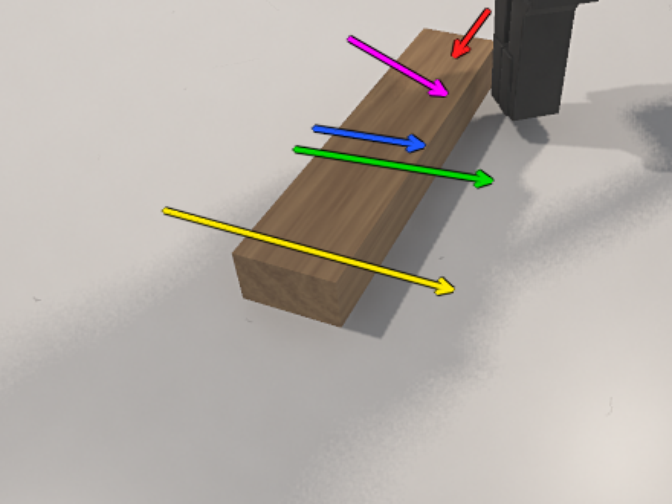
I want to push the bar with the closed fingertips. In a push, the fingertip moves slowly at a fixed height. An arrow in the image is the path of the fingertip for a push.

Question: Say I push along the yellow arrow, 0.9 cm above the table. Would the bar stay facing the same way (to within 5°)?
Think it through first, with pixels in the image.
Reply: The push goes from (165, 210) to (451, 289).
In the image, it goes mostly right.
The center of mass is at (390, 149).
The push's line passes below the center of mass.
Pushing right, below the center of mass, turns it counterclockwise.
Answer: No
